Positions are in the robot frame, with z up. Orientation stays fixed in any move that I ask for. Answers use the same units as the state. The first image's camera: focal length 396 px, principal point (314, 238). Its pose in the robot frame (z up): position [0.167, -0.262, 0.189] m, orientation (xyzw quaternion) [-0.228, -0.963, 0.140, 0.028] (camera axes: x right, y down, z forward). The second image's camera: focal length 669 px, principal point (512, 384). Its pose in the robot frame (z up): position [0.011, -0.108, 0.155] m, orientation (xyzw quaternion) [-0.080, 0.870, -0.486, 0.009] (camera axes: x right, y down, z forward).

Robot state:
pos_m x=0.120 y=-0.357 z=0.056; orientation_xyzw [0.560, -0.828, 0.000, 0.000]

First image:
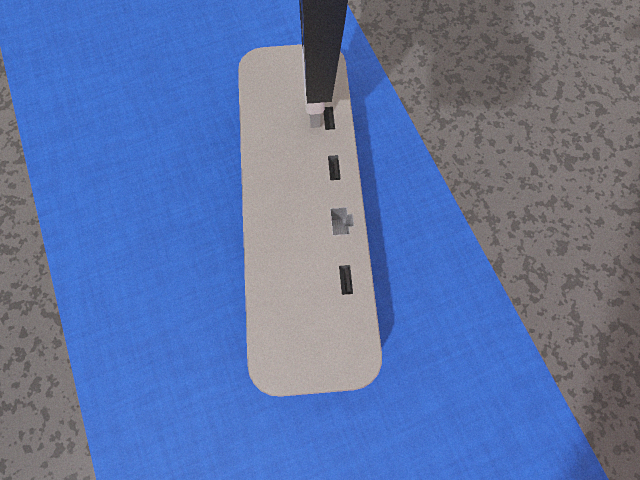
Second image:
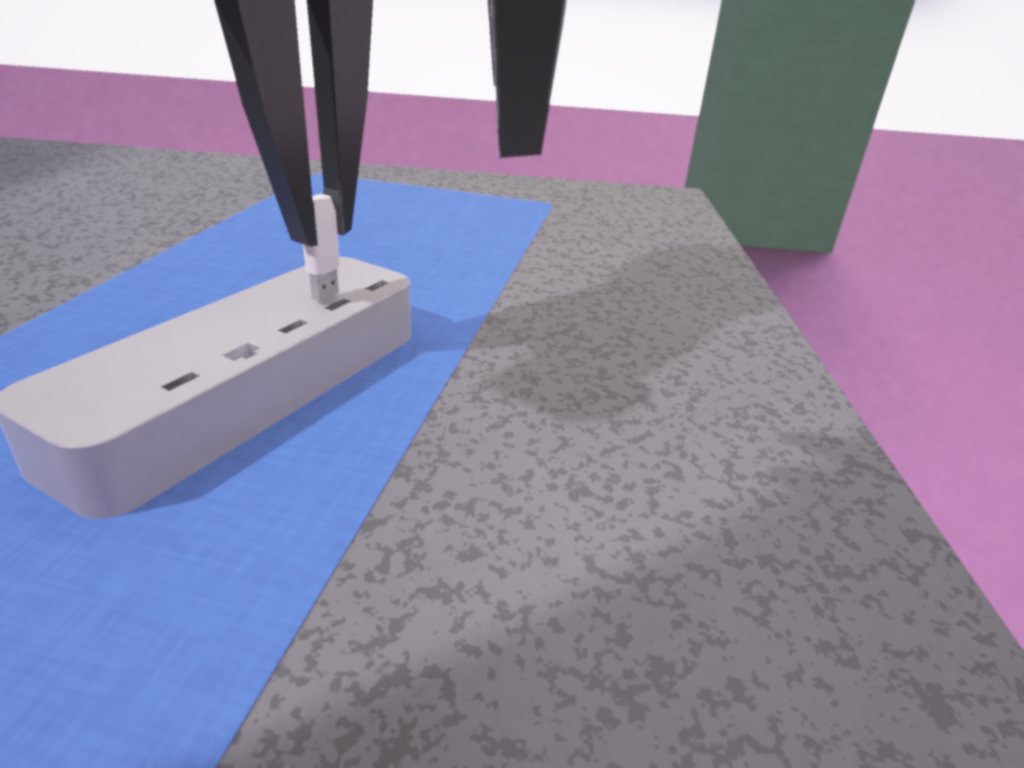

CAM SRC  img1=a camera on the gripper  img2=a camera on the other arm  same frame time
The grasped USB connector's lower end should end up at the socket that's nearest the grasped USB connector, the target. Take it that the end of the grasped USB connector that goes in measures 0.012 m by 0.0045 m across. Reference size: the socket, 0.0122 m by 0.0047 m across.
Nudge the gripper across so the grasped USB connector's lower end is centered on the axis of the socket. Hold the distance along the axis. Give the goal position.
x=0.114 y=-0.354 z=0.056
